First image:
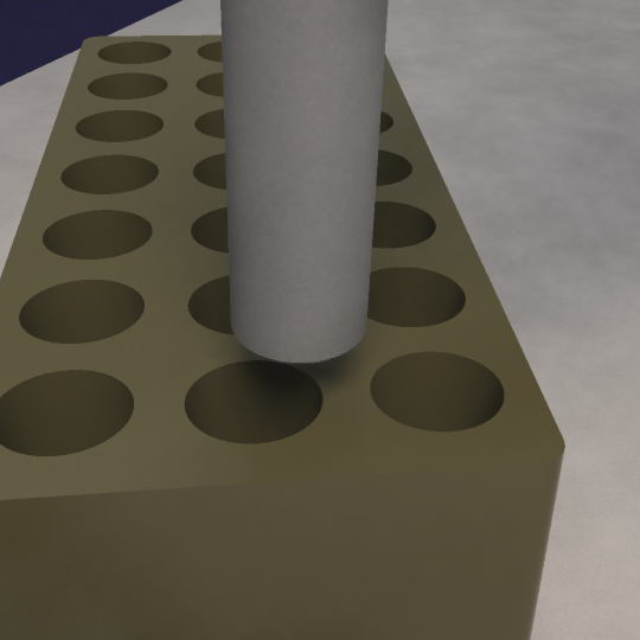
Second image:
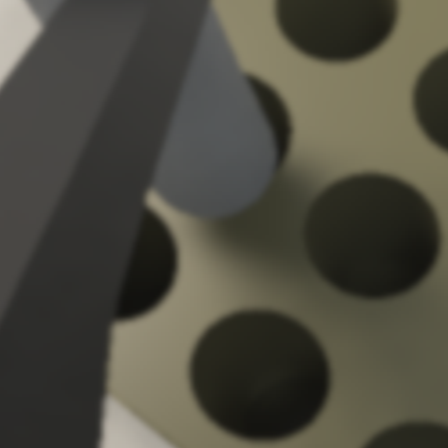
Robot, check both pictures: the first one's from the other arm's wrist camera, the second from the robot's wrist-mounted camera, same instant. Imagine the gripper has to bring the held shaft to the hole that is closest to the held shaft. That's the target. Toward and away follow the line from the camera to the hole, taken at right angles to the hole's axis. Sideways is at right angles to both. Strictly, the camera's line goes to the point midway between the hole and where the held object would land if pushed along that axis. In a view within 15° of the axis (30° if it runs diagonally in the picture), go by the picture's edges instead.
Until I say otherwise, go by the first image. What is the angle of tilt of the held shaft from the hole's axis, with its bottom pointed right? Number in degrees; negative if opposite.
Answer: -1
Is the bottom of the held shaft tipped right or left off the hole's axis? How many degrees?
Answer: 1° left
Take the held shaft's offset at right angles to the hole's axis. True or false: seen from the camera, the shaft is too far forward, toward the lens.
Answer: False
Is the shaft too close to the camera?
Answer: No.
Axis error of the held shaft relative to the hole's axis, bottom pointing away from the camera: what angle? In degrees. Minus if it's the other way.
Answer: +2
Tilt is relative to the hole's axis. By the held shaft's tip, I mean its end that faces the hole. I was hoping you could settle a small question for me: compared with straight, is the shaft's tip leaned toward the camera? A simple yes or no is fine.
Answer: No
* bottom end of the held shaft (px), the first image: (299, 328)
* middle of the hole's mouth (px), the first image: (254, 399)
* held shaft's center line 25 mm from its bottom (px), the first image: (301, 186)
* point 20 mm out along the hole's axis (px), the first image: (249, 291)
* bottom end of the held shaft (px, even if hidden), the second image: (210, 157)
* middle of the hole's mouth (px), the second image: (227, 129)
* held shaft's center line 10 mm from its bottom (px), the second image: (195, 132)
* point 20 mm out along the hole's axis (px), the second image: (206, 79)
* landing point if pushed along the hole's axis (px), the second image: (220, 179)
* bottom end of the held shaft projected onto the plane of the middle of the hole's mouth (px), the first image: (299, 379)
